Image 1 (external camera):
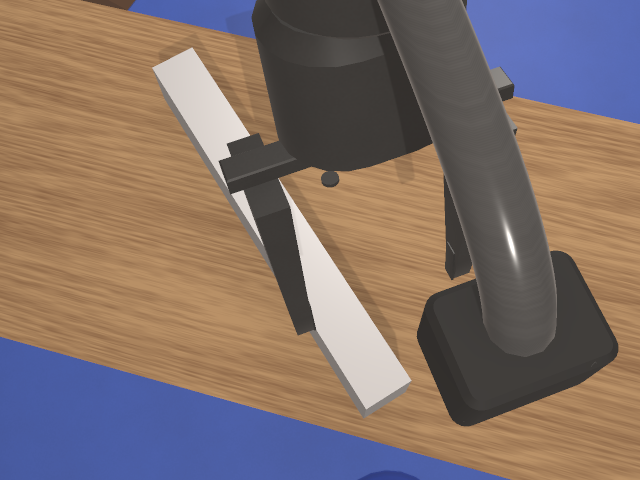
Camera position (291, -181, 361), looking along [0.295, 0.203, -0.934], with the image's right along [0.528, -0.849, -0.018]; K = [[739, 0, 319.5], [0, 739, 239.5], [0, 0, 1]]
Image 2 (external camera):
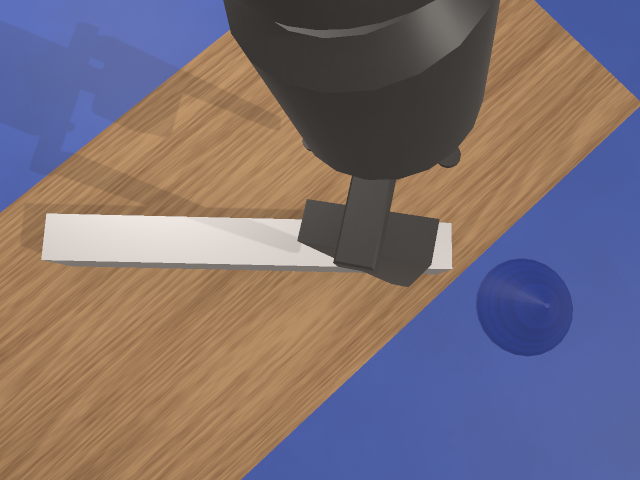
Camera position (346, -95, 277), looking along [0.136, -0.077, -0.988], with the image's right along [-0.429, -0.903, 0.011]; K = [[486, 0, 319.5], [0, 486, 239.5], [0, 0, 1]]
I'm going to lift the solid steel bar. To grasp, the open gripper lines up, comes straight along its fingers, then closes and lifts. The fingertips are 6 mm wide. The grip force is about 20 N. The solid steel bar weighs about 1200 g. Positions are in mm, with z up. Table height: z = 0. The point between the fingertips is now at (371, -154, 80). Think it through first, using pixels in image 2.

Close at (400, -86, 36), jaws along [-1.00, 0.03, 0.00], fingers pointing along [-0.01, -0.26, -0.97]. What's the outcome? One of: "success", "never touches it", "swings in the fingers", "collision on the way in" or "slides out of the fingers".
Open fingertips: (229, 176) and (273, 278)
Their height above the table: 36 mm
Way in: clear.
Between the pads: nothing. They close 5 mm short of it.
Answer: never touches it
